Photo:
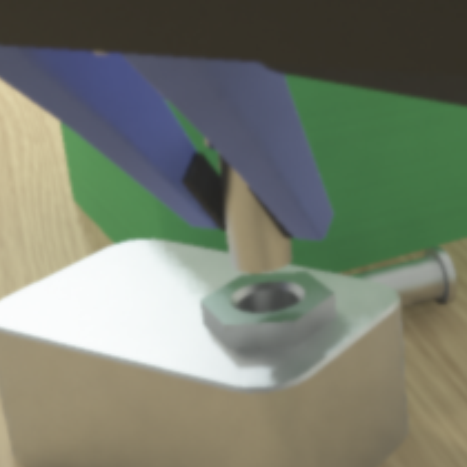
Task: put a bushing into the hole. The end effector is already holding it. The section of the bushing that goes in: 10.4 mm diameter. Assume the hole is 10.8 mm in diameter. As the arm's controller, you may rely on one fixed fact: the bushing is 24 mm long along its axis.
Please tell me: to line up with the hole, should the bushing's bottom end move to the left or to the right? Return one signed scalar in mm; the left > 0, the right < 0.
0

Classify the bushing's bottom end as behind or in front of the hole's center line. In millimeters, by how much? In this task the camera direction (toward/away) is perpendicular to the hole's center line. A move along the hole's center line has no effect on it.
in front, 1 mm
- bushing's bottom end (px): [261, 260]
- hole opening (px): [267, 296]
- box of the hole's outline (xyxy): [236, 283, 298, 310]
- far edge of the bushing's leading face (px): [260, 249]
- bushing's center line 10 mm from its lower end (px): [255, 206]
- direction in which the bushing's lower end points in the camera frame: [0.01, 0.93, 0.36]
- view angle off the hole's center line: 65 degrees
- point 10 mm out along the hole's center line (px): [261, 244]
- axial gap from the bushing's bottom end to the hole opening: 7 mm
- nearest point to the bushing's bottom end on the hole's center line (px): [263, 259]
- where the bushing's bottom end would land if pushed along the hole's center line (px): [265, 298]
